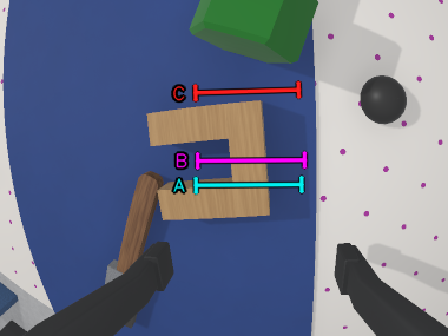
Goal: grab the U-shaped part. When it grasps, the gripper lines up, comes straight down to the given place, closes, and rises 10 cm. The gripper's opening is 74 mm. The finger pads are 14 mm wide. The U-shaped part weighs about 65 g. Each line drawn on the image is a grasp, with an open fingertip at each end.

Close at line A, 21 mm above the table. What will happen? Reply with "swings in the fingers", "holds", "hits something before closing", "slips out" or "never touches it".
hits something before closing
